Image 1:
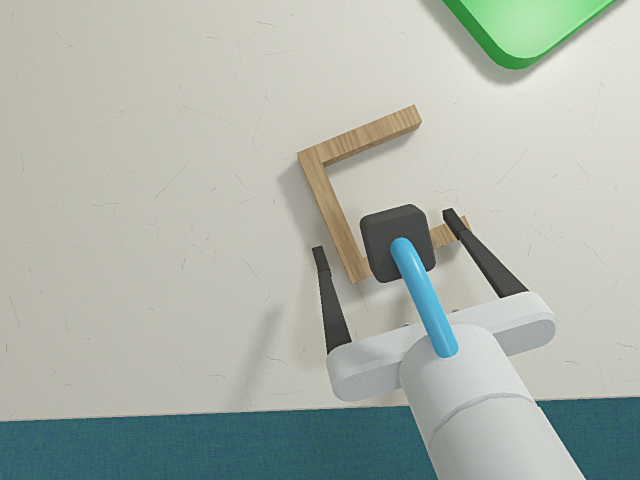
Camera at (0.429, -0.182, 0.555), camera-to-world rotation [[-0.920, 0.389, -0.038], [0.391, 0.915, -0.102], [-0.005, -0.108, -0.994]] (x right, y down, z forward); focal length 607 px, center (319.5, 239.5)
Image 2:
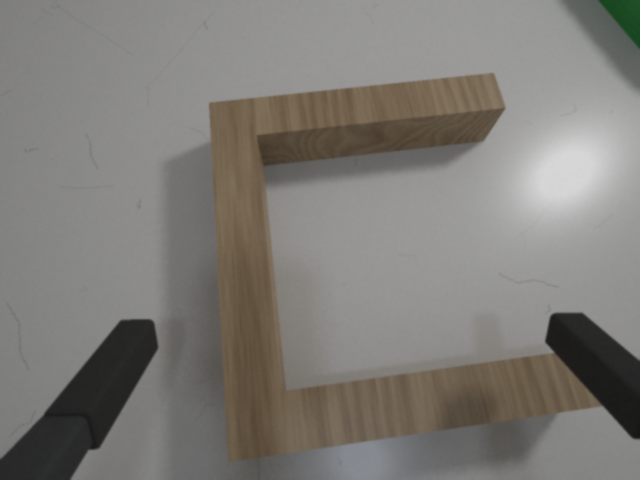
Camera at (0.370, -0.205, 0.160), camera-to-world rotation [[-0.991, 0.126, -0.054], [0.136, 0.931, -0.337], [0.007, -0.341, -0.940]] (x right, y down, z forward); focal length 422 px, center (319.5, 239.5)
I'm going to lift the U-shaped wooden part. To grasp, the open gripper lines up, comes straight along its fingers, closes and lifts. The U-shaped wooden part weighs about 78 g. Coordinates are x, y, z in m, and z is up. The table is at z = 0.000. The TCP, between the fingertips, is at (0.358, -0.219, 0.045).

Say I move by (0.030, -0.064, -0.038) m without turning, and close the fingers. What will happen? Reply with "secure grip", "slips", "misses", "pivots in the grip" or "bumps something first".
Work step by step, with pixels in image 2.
Open fingertips: (113, 197) and (374, 194)
Their height above the table: 0.007 m
Way in: clear.
The fingers overlap it by 0.024 m from their tips.
Width at the pads: 0.019 m
Once gripped, the pads press on it head-on.
Weight: about 78 g
Center of mass: (341, 250)
The pads can hold that.
Answer: secure grip

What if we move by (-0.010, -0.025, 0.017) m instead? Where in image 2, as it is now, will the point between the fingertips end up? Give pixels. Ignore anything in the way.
(379, 219)

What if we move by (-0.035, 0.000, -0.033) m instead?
(443, 330)
